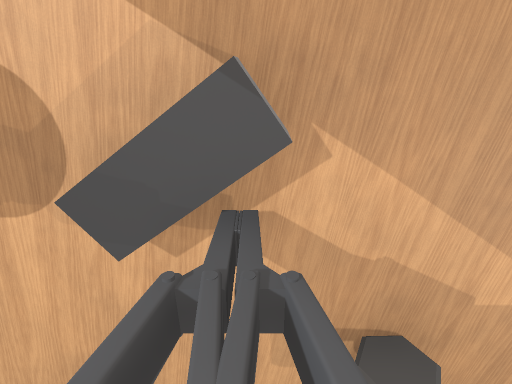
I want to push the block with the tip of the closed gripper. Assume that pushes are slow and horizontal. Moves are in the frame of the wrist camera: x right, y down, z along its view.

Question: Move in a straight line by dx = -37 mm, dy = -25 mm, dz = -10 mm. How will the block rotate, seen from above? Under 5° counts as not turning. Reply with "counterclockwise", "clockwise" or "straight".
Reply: clockwise

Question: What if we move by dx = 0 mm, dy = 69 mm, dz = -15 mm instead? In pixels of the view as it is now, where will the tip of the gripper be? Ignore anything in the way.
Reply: (238, 372)

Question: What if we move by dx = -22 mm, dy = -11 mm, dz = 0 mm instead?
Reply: (198, 206)

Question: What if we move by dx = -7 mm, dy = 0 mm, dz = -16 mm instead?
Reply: (223, 231)

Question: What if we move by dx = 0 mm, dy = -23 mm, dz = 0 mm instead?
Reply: (240, 183)
